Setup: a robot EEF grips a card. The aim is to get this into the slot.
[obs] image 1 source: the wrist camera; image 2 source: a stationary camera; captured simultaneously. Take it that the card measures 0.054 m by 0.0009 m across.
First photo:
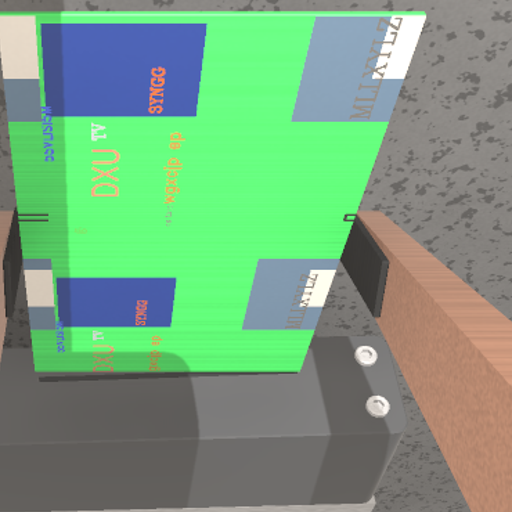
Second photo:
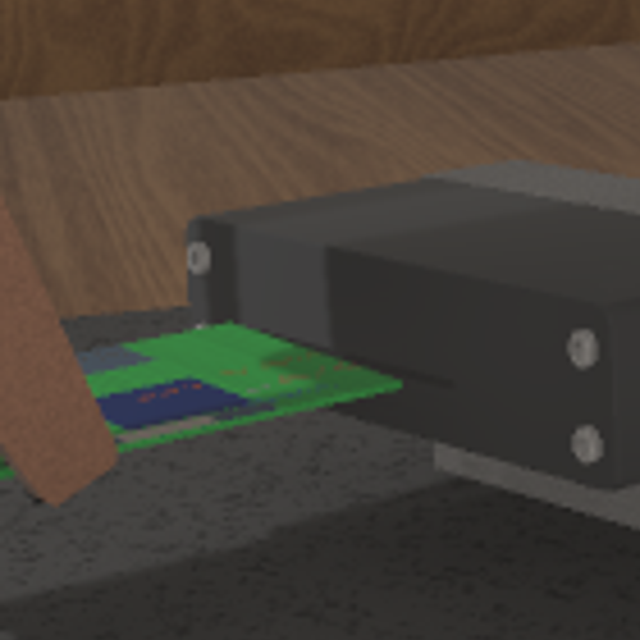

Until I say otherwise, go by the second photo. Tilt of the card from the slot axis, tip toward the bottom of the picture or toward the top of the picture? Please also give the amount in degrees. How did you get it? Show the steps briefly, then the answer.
Tip at (313, 353)
20 mm back along its center line: (160, 386)
If it were straight, that would be at (165, 383)
The difference has a component of 1.6 px toward the bottom of the picture
At about 7.93 px/mm, that's 1.6 / 7.93 = 0.2 mm
Its tail end leans asin(0.2 / 20) = 1° that way, so its tip points toward the top of the picture
Answer: 1° up

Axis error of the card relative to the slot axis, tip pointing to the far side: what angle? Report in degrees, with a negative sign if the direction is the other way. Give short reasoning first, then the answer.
If it were straight, the card would be seen about 64° from end-on
It's seen about 68° from end-on
Its tail end leans 68 - 64 = 4° to the far side, so its tip points to the near side
Answer: -4

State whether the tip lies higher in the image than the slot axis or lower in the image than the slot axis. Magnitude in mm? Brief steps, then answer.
Tip at (313, 353), slot at (349, 358)
Gap along the axis ≈ 5.0 mm
Pushed straight in, it lands at (349, 346)
Its miss has a component of 12.1 px toward the top of the picture
Scale that way ≈ 7.59 px/mm
Offset = 12.1 / 7.59 = 1.6 mm
Answer: 1.6 mm higher
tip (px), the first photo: (167, 370)
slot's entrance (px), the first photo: (166, 375)
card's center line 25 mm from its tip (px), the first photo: (176, 298)
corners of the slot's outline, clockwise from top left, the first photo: (43, 376), (291, 368), (292, 373), (43, 382)
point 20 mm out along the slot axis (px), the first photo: (166, 323)
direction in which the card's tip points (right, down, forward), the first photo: [0.00, 0.65, 0.76]
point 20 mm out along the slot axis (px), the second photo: (203, 388)
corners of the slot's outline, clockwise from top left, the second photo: (257, 329), (450, 380), (450, 390), (257, 338)
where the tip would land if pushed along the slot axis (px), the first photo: (167, 382)

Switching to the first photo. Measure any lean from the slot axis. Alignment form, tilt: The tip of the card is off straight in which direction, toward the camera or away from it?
The tip is off straight by 2° toward the camera.

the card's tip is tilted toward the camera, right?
yes
